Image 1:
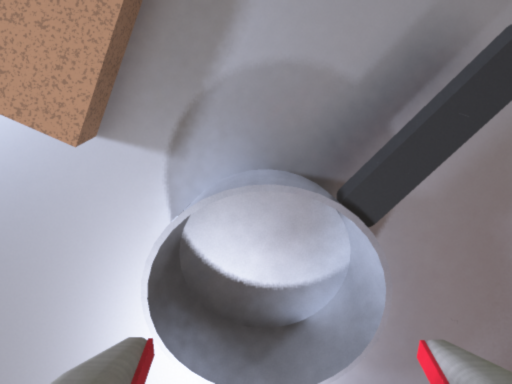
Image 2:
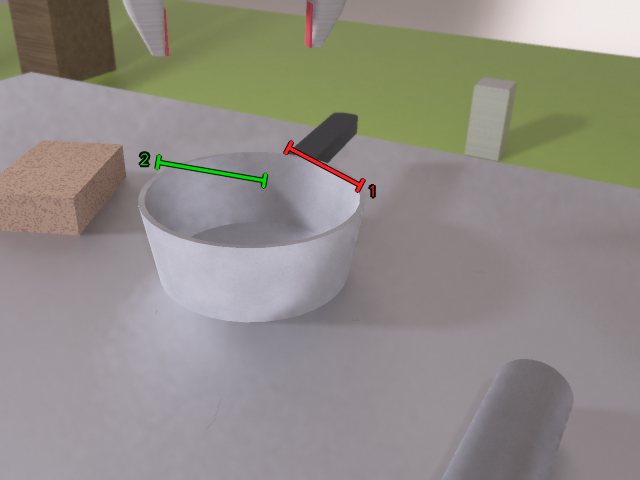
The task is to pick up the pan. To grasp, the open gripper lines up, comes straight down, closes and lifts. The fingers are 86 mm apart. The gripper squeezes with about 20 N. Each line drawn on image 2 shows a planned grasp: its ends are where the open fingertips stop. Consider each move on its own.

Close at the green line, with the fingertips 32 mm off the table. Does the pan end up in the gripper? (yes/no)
no

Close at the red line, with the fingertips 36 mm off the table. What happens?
It swings in the fingers, since they grip too far from its center of mass.
